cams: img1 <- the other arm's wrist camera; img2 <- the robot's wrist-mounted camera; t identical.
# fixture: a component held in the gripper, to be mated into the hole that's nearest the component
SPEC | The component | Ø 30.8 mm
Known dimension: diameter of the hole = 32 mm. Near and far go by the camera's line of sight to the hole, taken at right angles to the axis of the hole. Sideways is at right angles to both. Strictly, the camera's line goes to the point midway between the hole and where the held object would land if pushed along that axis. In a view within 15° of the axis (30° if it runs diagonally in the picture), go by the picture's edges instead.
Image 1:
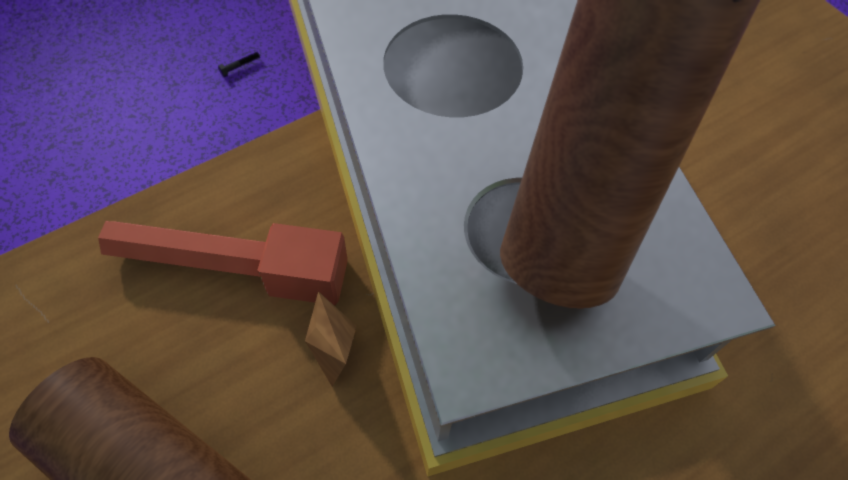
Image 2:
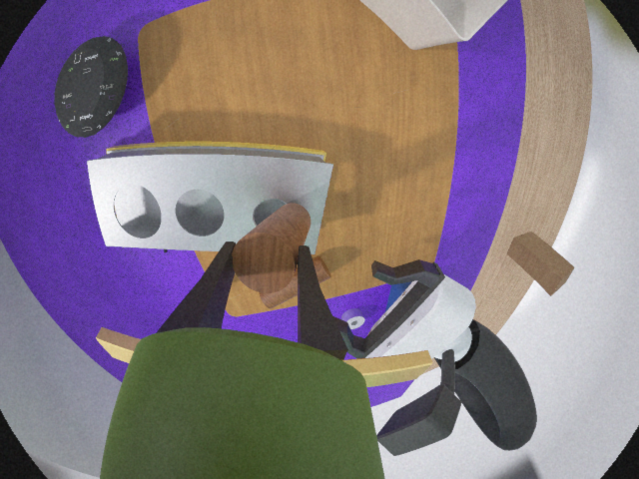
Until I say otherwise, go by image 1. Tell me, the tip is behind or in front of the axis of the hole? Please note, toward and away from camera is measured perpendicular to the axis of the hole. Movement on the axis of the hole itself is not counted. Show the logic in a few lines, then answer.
Image 1: tip at (560, 263), hole at (526, 228)
Image 2: tip at (292, 221), hole at (272, 216)
Let g be the gap along the axis, d the offset away from image 1's camera, and s the offset to the right in image 1
s ≈ 11.4 mm
In image 1 it looks -5.8 mm out along the axis: 0.53 g + 0.84 d - 0.05 s = -5.8
In image 2 it looks 4.9 mm out along the axis: 0.46 g - 0.66 d - 0.6 s = 4.9
Solving: g = 8.7 mm, d = -11.7 mm
Answer: In front

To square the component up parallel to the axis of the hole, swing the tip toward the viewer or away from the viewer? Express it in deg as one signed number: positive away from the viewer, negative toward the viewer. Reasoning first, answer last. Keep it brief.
Tip at (560, 263)
50 mm back along its center line: (631, 82)
If it were straight, that would be at (616, 137)
The difference has a component of 71.3 px away from the viewer
At about 3.84 px/mm, that's 71.3 / 3.84 = 18.6 mm
Its back end leans asin(18.6 / 50) = 22° that way, so its tip points toward the viewer
Answer: 22
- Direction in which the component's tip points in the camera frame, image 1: [-0.16, 0.76, 0.63]
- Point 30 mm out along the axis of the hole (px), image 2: (273, 235)
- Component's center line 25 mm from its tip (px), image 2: (286, 229)
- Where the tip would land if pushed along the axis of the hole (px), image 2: (291, 216)
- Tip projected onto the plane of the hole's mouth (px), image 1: (553, 279)

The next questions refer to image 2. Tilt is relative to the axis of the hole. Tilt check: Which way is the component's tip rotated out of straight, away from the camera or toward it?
The tip is rotated 17° away from the camera.
